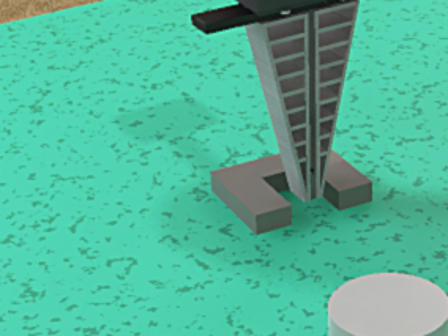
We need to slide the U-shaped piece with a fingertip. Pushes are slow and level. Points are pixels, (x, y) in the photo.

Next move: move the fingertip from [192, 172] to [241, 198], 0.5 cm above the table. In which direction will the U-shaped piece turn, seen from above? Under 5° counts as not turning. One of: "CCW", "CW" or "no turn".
CCW

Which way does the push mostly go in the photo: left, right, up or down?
right
